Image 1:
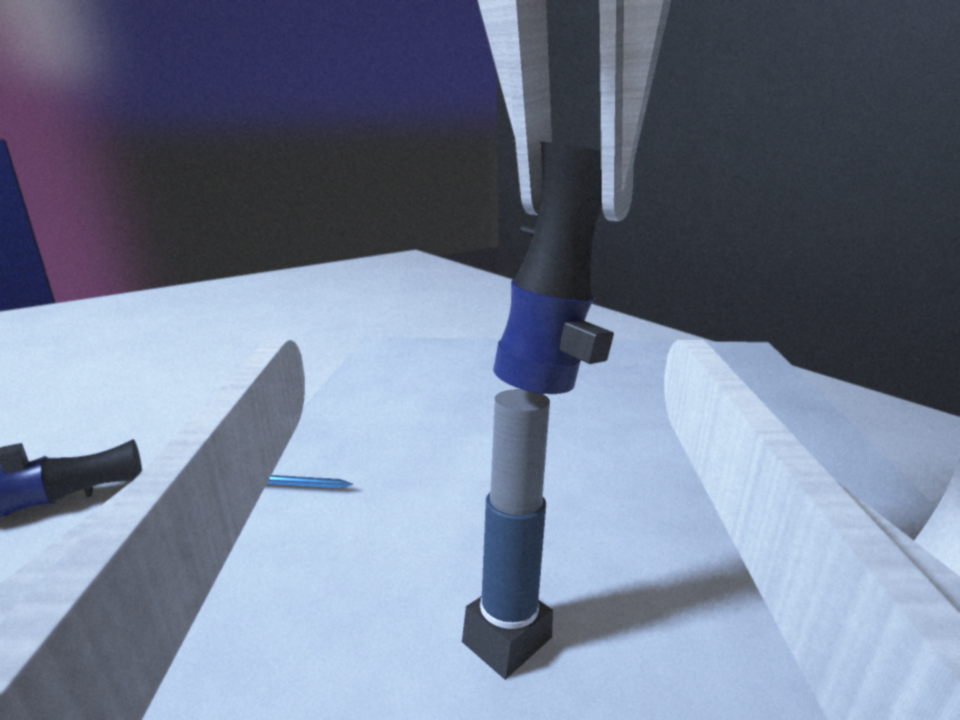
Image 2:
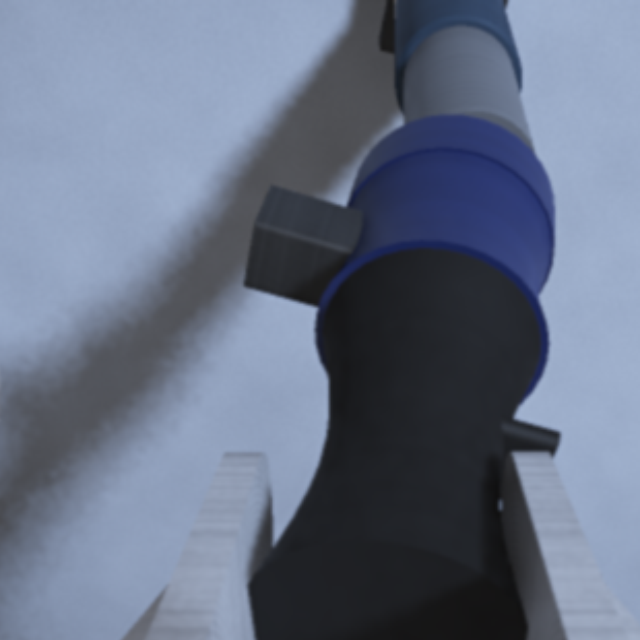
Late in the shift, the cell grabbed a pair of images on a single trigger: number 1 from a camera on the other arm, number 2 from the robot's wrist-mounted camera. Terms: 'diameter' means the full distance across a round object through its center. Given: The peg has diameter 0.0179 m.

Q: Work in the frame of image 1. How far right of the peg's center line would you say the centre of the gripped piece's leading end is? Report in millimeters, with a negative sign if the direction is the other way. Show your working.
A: Leading end at (533,377), peg at (522,399)
Gap along the axis ≈ 7.8 mm
Pushed straight on, it lands at (532,400)
Its miss has a component of 9.9 px right
Scale that way ≈ 3.13 px/mm
Offset = 9.9 / 3.13 = 3.2 mm
So: 3.2
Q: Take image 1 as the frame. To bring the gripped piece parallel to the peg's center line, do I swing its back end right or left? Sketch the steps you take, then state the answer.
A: Leading end at (533,377)
50 mm back along its center line: (567,218)
If it were straight, that would be at (544,215)
The difference has a component of 23.3 px right
At about 3.48 px/mm, that's 23.3 / 3.48 = 6.7 mm
Its back end leans asin(6.7 / 50) = 8° that way, so its leading end points left
So: left
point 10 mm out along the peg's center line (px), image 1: (524,370)
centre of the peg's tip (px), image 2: (471,178)
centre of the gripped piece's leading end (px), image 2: (451,212)
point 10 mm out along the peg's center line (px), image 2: (475,210)
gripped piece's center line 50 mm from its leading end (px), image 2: (408,479)
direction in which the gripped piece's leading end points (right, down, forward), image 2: [0.13, -0.68, 0.72]
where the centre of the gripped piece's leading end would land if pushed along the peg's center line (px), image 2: (449,187)
